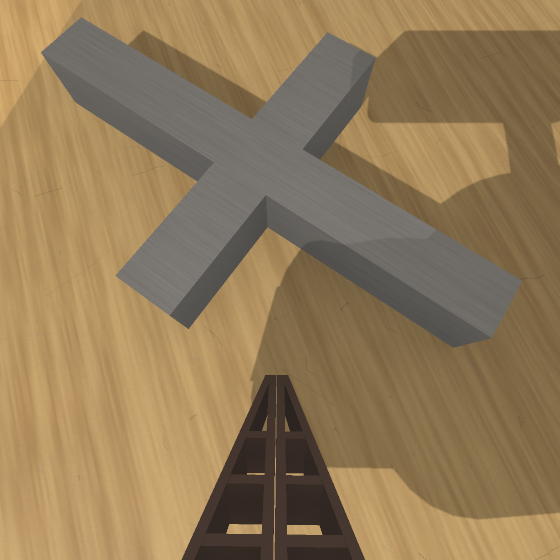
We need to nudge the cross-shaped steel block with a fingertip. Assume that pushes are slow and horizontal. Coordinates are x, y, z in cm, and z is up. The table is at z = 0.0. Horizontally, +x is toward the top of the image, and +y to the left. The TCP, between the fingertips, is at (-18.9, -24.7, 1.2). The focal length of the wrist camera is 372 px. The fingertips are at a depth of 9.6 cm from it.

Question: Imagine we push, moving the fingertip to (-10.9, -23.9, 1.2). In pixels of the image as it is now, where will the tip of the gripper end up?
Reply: (254, 128)

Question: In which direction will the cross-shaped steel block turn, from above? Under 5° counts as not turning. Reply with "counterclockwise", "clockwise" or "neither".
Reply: neither
